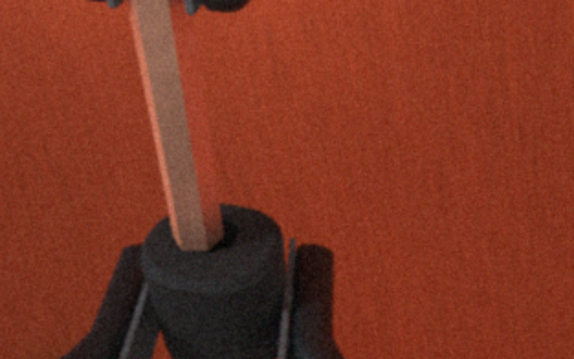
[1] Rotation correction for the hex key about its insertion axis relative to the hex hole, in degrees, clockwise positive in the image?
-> -18.0
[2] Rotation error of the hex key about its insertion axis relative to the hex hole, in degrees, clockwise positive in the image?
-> +18.0
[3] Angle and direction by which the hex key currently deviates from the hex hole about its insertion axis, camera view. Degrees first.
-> 18.0° clockwise
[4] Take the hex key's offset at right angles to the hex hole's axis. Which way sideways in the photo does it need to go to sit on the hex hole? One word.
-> right
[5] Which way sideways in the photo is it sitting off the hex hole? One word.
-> left
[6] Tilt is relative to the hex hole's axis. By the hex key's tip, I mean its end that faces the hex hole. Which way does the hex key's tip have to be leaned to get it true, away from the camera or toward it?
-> Away
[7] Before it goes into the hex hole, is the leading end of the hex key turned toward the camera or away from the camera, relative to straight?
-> toward
